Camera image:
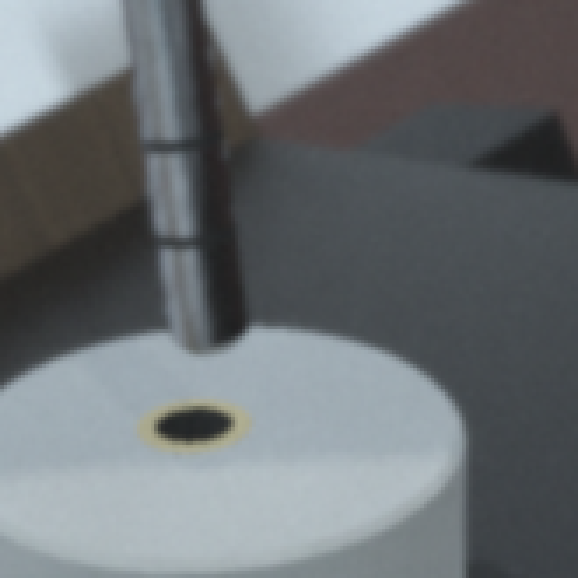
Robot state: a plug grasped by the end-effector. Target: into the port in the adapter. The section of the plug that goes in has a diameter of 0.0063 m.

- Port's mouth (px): (194, 425)
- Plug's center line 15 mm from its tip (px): (186, 162)
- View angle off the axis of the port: 63.8 degrees
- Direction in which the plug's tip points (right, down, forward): [0.13, 0.97, 0.20]
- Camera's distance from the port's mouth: 10.3 cm
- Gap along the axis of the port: 10 mm
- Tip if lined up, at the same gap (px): (187, 313)
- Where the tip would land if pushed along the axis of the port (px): (218, 462)
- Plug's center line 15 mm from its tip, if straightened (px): (202, 160)
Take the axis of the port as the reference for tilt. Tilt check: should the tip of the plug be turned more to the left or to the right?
left
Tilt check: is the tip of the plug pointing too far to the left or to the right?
right
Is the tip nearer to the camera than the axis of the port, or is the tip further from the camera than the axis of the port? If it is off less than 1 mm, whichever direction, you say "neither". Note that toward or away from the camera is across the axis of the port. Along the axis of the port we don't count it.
Nearer
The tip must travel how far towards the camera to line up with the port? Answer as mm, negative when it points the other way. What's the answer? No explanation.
-7
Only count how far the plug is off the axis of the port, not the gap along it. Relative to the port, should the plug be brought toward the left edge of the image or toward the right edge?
It should be brought toward the left edge.
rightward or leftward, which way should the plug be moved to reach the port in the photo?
leftward
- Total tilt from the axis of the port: 4.6 degrees
